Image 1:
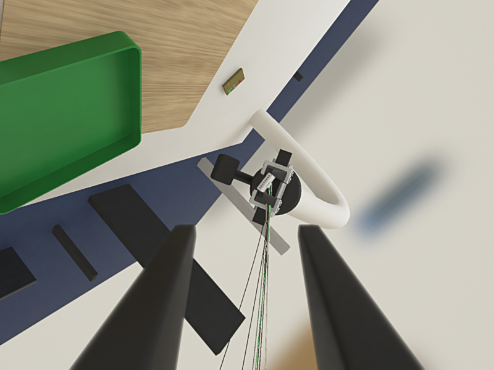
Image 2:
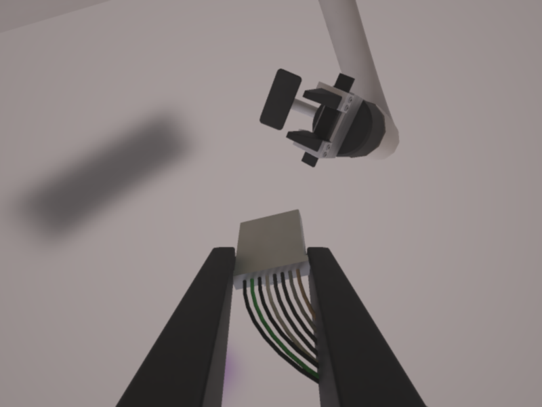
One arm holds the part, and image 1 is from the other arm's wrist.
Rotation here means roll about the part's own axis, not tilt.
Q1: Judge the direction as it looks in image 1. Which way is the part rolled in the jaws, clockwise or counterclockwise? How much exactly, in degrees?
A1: clockwise, 16°
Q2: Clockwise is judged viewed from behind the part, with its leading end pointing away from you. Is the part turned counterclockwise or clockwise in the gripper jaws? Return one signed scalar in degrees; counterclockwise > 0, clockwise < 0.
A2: 16
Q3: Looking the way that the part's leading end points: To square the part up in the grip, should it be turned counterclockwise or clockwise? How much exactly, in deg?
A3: clockwise, 16°
